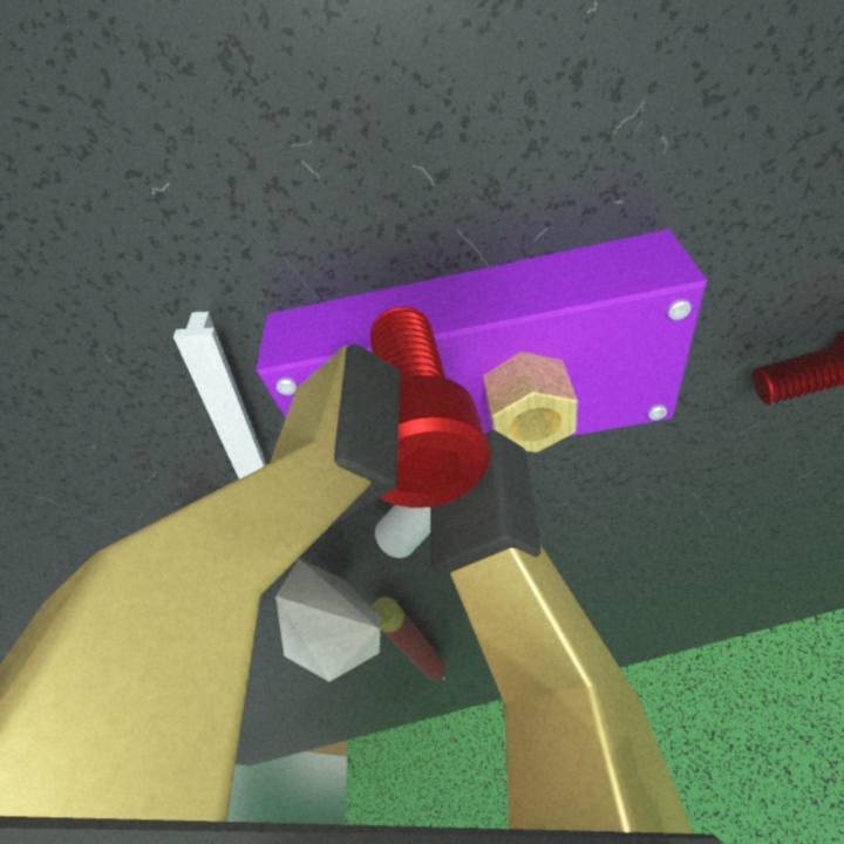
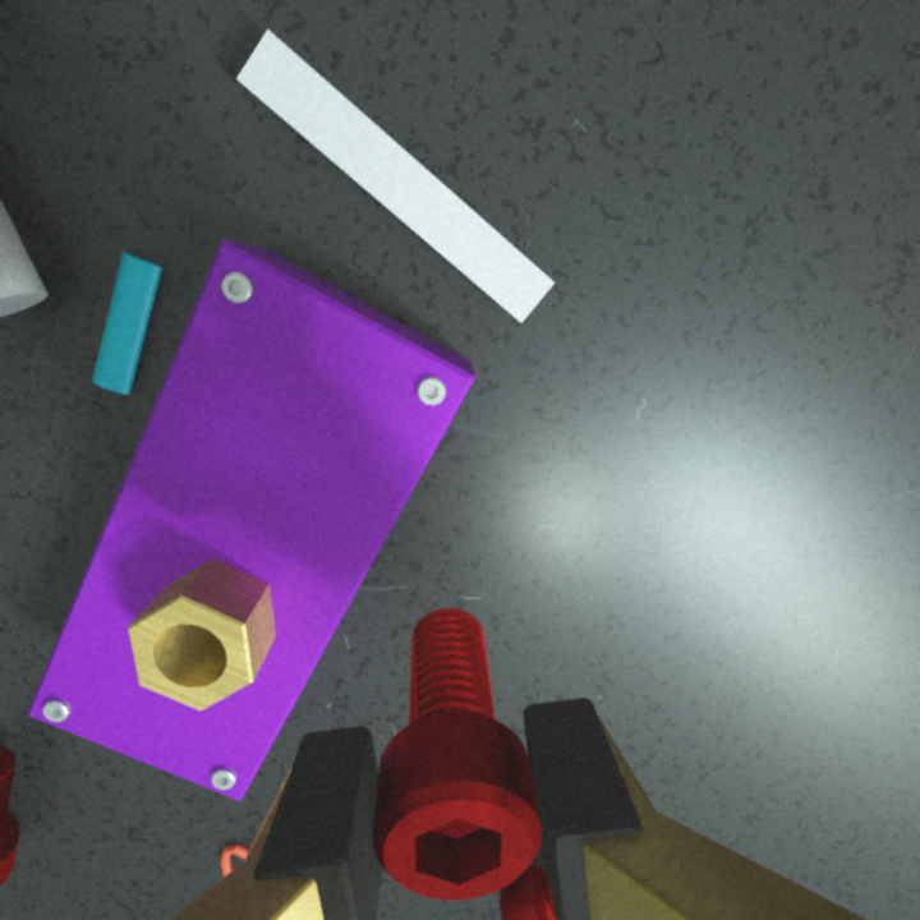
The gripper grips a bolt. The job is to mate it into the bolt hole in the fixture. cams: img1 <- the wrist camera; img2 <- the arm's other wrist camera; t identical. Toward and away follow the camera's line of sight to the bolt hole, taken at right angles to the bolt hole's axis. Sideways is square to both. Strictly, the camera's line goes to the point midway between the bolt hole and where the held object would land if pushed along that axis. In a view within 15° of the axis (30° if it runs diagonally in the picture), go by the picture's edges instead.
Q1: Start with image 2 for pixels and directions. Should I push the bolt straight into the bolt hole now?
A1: No. Swing the bolt's back end 4.0° left and 5.3° to the near side, pivoting on its leading end. Shift the bolt 38.6 mm left and 19.3 mm to the far side. Then slide it straight in.
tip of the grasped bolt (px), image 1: [400, 332]
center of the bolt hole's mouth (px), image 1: [535, 425]
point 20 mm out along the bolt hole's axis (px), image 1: [555, 498]
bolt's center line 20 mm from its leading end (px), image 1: [414, 402]
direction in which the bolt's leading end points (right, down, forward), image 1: [-0.13, -0.67, 0.73]
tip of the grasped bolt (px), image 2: [448, 635]
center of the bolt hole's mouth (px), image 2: [190, 656]
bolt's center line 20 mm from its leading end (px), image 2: [452, 737]
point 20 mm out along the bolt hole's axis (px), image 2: [125, 748]
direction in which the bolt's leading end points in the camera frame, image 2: [-0.04, -0.37, 0.93]
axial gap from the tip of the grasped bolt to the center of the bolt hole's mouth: 0.8 mm
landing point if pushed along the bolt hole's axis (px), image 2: [448, 632]
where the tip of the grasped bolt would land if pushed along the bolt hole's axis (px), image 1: [400, 329]

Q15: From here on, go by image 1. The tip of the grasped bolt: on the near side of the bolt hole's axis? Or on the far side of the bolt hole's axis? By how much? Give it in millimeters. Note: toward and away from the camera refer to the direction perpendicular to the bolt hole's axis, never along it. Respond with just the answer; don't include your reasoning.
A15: near side, 36.1 mm

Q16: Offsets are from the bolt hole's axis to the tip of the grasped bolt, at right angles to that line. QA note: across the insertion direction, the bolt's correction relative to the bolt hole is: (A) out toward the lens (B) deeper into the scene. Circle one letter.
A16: B

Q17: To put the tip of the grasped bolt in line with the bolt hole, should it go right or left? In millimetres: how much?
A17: right, 23.7 mm

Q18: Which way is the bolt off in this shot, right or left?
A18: It's off to the left.
